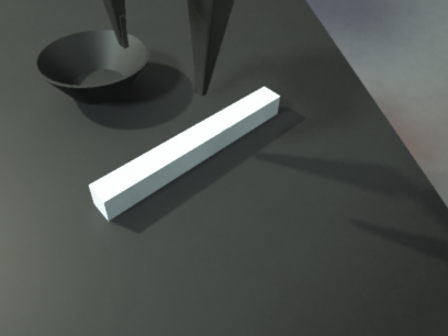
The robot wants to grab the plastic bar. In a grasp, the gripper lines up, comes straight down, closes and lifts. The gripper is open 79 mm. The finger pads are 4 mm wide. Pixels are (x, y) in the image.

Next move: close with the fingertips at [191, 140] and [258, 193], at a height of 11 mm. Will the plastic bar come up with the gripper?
No
